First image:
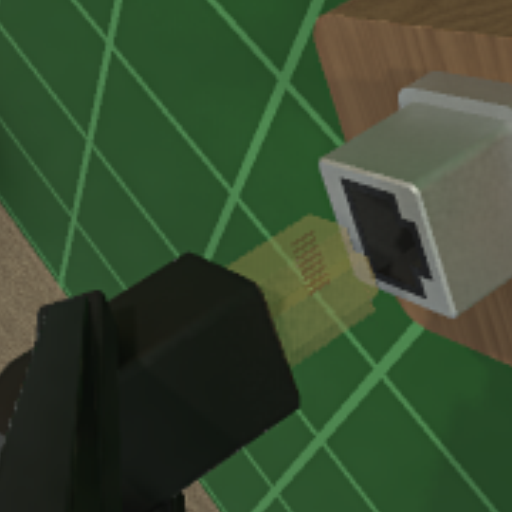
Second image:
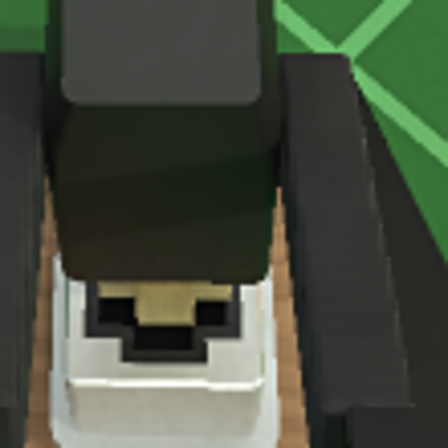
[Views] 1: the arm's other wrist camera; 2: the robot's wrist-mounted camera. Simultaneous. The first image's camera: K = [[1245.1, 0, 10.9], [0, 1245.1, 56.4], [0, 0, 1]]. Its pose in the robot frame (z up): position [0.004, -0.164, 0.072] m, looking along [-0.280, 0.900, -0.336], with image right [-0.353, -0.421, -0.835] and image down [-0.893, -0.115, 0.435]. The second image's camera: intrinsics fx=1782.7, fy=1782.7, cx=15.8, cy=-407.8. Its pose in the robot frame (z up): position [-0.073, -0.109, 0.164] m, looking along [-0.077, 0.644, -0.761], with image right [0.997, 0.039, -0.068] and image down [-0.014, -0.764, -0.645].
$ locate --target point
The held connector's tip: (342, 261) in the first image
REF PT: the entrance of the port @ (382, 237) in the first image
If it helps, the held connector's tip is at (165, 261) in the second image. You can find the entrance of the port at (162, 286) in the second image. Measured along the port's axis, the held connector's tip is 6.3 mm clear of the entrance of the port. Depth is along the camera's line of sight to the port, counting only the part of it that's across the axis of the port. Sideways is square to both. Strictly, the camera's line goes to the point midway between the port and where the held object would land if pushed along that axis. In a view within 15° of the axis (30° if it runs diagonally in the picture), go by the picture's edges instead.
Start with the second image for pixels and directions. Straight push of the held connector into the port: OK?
Yes. It's lined up and straight, so slide it straight in.
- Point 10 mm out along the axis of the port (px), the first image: (320, 278)
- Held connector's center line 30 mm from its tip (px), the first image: (140, 395)
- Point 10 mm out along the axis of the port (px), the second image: (161, 247)
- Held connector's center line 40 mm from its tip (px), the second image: (160, 66)
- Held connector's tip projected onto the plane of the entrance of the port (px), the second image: (165, 286)
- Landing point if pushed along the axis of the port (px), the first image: (382, 235)
